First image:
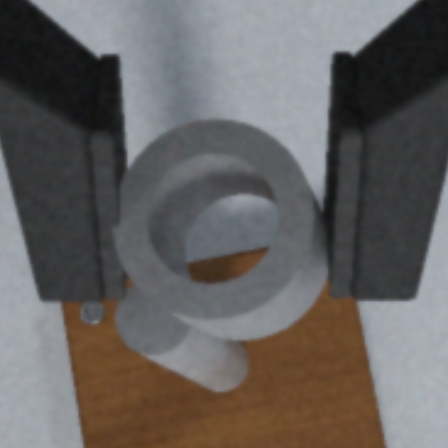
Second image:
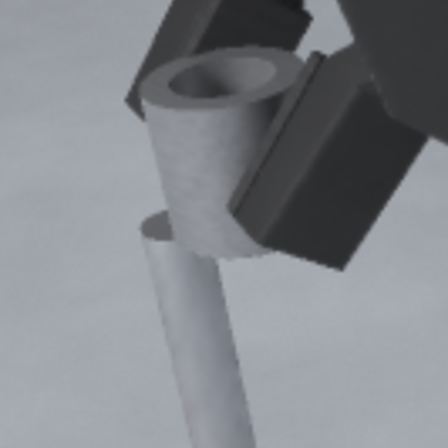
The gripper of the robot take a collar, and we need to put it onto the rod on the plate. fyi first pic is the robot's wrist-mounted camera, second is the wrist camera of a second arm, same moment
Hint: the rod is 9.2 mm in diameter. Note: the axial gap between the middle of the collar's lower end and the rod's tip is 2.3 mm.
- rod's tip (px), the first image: x=153, y=316
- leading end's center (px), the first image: x=242, y=251
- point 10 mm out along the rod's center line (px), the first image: x=138, y=306
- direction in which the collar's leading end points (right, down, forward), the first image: [0.18, 0.16, 0.97]
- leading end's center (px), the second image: x=253, y=222
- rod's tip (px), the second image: x=174, y=223
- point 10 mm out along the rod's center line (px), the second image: x=159, y=158
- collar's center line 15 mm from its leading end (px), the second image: x=231, y=118
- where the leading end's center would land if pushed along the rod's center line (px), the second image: x=256, y=237
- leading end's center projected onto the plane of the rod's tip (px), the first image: x=244, y=254

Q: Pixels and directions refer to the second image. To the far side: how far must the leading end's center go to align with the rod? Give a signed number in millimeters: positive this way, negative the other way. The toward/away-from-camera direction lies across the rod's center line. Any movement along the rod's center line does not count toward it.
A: 8.0

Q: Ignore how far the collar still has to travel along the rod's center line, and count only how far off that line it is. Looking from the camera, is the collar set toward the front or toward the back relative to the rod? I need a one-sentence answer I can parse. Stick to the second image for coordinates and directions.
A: It is set toward the front.

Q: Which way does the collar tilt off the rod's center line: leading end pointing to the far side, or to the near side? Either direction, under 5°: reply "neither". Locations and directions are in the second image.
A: neither

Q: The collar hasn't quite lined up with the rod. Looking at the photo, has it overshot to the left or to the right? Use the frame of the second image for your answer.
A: It has overshot to the right.
